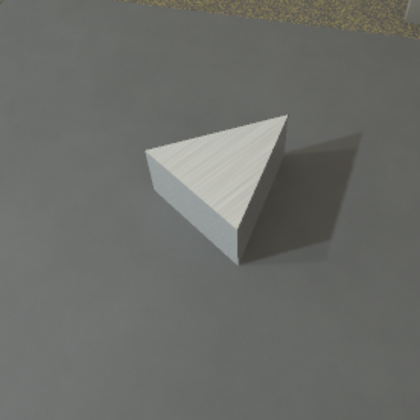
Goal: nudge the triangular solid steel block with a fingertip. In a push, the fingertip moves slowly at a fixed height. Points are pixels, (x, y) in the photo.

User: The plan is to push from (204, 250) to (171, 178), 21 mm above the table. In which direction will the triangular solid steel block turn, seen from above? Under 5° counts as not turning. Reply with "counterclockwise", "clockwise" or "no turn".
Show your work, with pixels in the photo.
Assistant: In the photo, it goes mostly up.
The center of mass is at (225, 181). Projected to the push's height, it's at (224, 172).
The push's line passes left of the center of mass.
Pushing up, left of the center of mass, turns it clockwise.
Answer: clockwise
